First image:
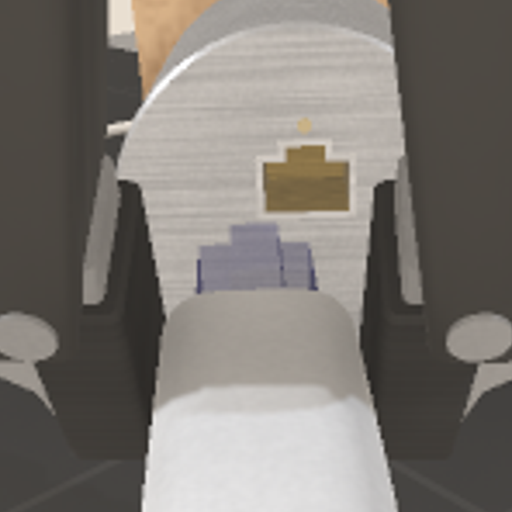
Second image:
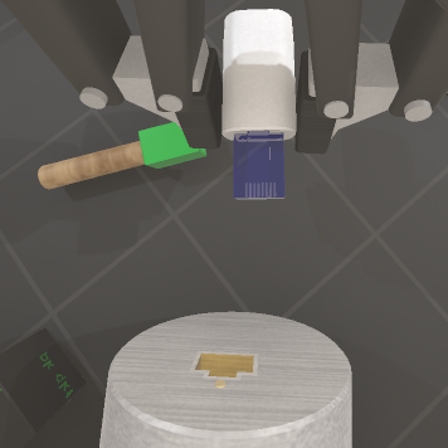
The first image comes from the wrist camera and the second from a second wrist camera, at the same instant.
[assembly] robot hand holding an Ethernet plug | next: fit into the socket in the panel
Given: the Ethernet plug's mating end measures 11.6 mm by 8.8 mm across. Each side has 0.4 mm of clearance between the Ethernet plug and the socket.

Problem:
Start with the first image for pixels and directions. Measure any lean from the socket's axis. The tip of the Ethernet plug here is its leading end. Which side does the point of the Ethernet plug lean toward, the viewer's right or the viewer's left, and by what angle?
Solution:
The viewer's left, 3.6°
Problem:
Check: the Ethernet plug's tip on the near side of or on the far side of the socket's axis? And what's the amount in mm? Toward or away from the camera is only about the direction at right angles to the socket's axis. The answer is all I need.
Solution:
3.3 mm to the near side
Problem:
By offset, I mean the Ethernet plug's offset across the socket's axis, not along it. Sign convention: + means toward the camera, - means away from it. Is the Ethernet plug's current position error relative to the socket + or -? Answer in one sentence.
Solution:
The error is +.
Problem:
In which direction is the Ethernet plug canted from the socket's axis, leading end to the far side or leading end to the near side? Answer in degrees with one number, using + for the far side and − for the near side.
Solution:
-2.1
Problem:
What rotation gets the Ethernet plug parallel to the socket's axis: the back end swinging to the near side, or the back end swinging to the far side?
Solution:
near side
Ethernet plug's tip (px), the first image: x=255, y=271
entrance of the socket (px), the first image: x=306, y=187
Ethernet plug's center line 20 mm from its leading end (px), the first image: x=260, y=373
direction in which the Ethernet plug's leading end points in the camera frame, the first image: [-0.06, -0.62, 0.79]
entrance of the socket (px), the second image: x=225, y=362
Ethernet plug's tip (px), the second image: x=259, y=198
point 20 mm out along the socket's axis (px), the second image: x=231, y=268
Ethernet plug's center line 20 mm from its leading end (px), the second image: x=259, y=116
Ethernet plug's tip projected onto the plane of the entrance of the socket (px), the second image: x=251, y=372
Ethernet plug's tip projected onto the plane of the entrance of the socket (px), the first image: x=264, y=163
